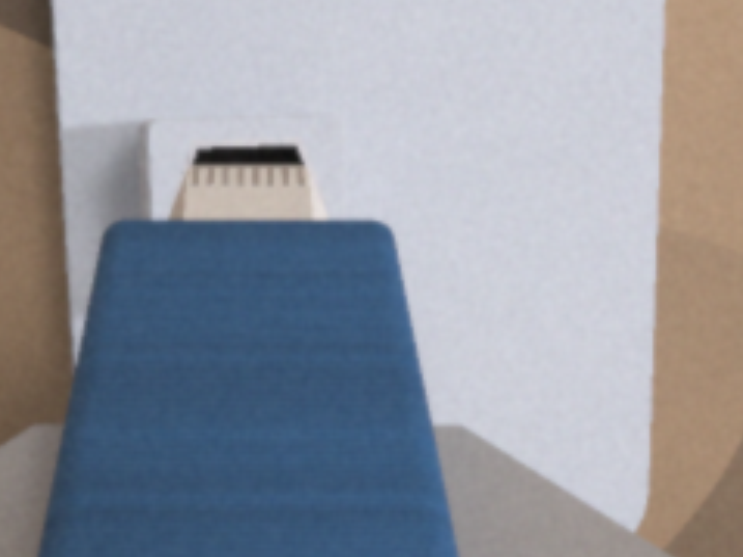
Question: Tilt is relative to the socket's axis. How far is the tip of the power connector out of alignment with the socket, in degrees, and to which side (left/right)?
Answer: 6 degrees, right
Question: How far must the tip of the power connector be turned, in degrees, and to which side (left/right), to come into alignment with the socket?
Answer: 6 degrees, left
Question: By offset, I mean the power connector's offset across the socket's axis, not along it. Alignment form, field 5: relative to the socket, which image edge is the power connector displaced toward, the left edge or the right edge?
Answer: Left edge
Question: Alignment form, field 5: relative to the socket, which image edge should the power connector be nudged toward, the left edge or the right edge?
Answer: Right edge
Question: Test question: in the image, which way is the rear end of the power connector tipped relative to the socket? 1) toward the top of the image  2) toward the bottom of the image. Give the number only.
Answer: 2
